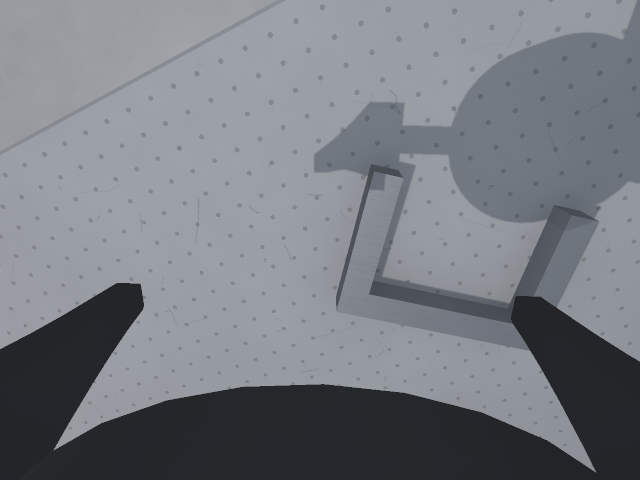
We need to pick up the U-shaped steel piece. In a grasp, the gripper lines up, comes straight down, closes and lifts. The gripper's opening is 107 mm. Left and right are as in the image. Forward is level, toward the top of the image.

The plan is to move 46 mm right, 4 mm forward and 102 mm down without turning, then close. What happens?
It swings in the fingers, since they grip too far from its center of mass.

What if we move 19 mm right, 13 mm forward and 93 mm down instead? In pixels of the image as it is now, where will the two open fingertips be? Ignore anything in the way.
(257, 177) and (479, 183)

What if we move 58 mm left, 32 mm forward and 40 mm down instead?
(16, 156) and (316, 164)

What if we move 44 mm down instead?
(190, 238) and (467, 247)

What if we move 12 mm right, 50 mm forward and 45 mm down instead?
(209, 104) and (522, 112)
